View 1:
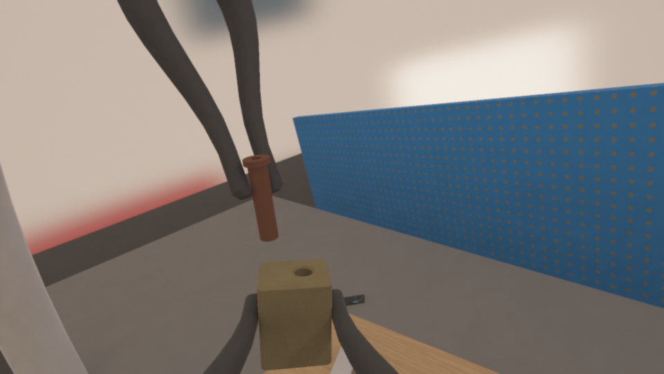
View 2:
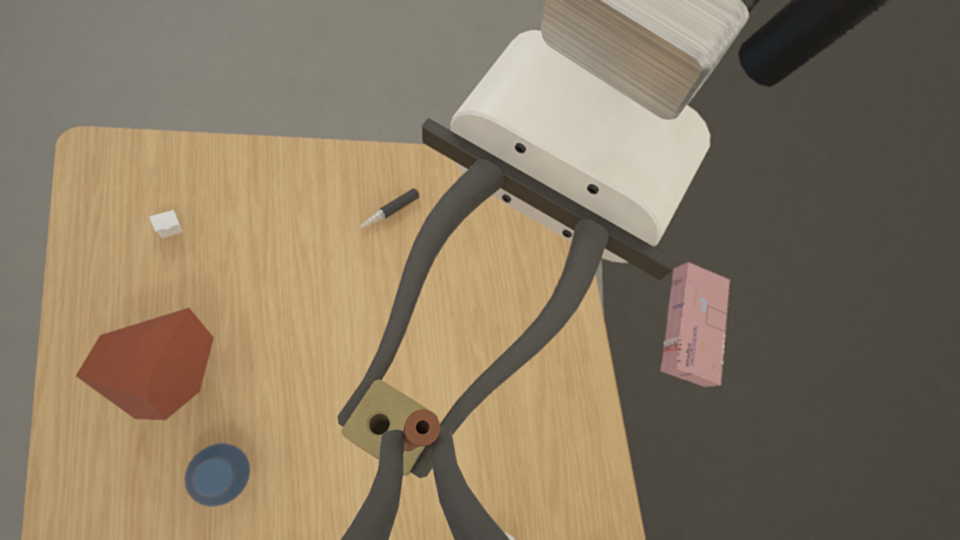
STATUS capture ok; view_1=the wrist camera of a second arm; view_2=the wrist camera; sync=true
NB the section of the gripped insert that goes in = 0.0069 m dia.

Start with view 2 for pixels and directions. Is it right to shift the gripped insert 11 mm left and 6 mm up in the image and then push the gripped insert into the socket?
No. Tilt the gripped insert's back end 8° left, pivoting on its leading end. Then make that move, and guide it straight in.
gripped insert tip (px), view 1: (269, 237)
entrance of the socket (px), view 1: (303, 270)
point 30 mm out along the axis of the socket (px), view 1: (301, 196)
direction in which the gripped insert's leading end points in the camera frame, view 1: [0.09, 0.93, 0.35]
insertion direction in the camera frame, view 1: [0.00, 0.97, 0.25]
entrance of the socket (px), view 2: (379, 423)
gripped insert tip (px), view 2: (408, 440)
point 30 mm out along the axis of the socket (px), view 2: (372, 411)
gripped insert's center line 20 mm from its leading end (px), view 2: (417, 432)
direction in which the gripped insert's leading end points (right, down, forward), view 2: [-0.24, 0.40, 0.89]
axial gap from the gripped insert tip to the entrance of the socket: 14 mm
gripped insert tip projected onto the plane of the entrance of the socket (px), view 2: (409, 443)
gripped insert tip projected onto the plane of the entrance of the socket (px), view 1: (270, 272)
